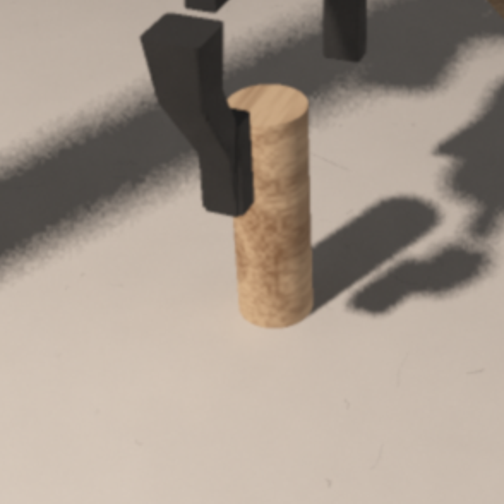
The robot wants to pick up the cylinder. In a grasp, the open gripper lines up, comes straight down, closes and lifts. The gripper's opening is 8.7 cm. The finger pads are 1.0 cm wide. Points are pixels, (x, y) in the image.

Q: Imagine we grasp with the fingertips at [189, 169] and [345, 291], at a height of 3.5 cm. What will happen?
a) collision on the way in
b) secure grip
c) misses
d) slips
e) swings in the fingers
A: b
